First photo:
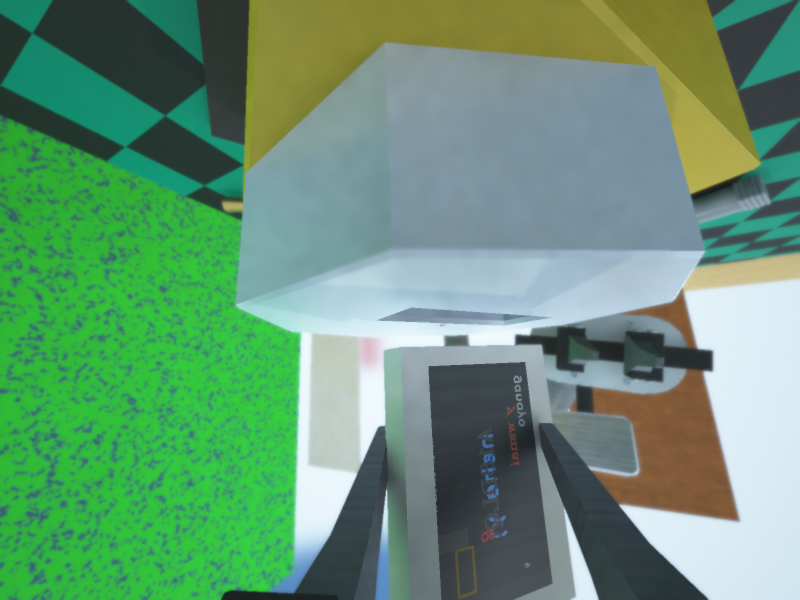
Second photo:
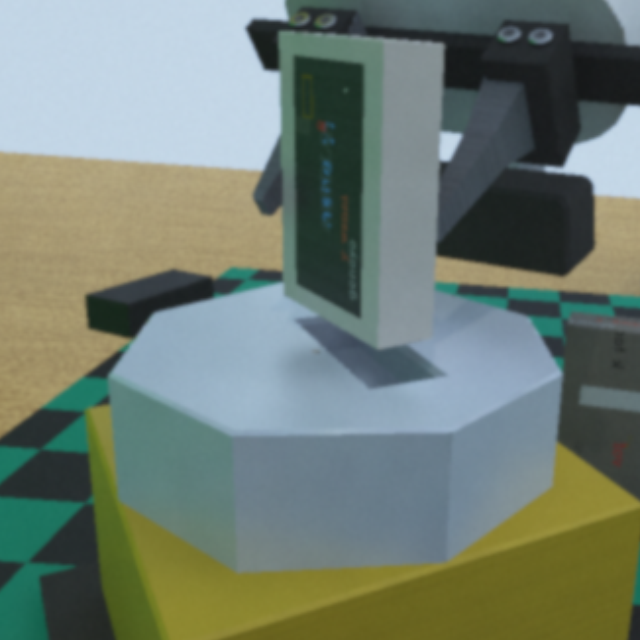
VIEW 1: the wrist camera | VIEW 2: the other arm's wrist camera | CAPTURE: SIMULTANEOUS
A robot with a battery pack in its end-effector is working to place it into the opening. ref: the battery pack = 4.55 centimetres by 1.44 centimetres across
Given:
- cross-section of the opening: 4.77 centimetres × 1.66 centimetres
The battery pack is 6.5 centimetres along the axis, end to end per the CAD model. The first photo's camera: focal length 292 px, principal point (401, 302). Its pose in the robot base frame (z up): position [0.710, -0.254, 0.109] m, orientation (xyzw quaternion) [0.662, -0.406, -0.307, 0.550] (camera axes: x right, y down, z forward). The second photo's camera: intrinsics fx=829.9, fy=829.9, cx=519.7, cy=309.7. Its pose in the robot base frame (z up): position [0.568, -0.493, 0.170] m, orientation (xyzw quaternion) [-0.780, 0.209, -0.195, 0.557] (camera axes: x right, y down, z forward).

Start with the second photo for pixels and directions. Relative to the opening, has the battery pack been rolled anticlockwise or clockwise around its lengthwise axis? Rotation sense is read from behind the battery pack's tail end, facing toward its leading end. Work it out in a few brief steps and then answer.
Across its leading end, its midline runs from (326, 320) to (379, 311)
Matched to the opening, that would run from (325, 319) to (381, 312)
So it's rolled about 8° anticlockwise
=> Anticlockwise
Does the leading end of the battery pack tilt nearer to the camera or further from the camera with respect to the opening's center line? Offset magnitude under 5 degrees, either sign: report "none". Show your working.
If it were straight, the battery pack would be seen about 71° from end-on
It's seen about 71° from end-on
Its tail end leans 71 - 71 = 0°
=> none
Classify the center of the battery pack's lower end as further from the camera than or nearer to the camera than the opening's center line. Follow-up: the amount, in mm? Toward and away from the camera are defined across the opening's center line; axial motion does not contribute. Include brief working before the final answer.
The second photo: leading end at (353, 316), opening at (365, 345)
The first photo: leading end at (463, 347), opening at (468, 318)
Let g be the gap along the axis, d the offset away from the second photo's camera, and s the offset to the right in the second photo
s ≈ -2.9 mm
In the second photo it looks 7.1 mm out along the axis: 0.94 g + 0.35 d = 7.1
In the first photo it looks 8.2 mm out along the axis: 0.99 g - 0.13 d - 0.06 s = 8.2
Solving: g = 8.0 mm, d = -1.1 mm
=> 1.1 mm nearer
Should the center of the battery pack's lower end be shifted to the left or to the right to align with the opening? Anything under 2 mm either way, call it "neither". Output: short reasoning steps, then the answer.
Leading end at (353, 316), opening at (365, 345)
Gap along the axis ≈ 8.0 mm
Pushed straight in, it lands at (353, 347)
Its miss has a component of 11.8 px to the left
Scale that way ≈ 4.13 px/mm
Offset = 11.8 / 4.13 = 2.9 mm
=> Right
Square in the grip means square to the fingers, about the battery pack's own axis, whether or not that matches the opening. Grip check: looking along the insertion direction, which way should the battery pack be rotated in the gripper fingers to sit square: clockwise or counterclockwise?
Counterclockwise
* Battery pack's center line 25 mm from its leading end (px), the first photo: (471, 437)
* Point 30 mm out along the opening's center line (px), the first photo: (478, 428)
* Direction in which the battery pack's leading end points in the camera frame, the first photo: [-0.04, -0.98, 0.21]
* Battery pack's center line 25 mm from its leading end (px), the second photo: (354, 214)
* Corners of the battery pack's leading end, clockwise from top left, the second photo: (283, 295), (333, 288), (432, 339), (377, 350)
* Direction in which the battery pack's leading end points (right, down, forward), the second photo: [-0.07, 0.95, 0.30]
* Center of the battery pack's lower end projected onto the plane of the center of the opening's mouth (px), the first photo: (461, 320)
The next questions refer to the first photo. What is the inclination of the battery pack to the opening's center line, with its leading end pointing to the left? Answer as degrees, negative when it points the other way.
0
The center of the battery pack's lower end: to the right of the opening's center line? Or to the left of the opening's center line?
Left
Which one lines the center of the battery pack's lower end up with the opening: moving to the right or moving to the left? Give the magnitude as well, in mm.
2.1 mm right
